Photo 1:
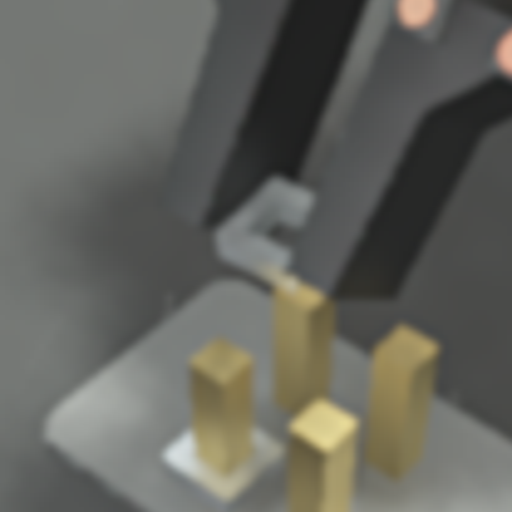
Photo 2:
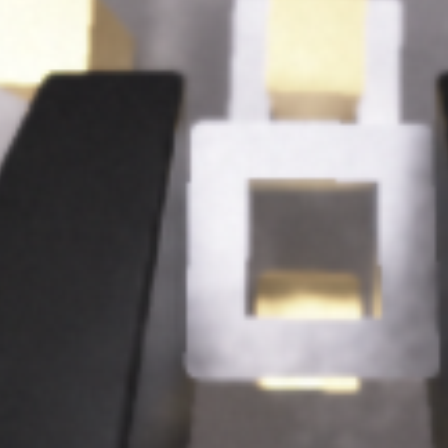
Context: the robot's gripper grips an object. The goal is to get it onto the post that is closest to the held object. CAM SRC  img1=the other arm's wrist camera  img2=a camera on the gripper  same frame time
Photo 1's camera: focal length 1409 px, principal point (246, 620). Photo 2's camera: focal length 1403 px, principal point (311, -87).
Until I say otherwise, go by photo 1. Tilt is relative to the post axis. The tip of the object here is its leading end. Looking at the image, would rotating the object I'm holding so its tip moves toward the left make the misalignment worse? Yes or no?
No
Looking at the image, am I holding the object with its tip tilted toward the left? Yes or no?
No
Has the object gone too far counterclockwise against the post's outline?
Yes
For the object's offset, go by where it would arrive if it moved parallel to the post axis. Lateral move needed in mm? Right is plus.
3.2 mm
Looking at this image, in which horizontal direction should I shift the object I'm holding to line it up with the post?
To the right.
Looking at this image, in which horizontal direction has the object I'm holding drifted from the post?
To the left.
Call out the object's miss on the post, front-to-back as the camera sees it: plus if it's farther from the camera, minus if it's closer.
-4.2 mm
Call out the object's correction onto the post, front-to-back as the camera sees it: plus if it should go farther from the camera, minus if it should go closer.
+4.2 mm
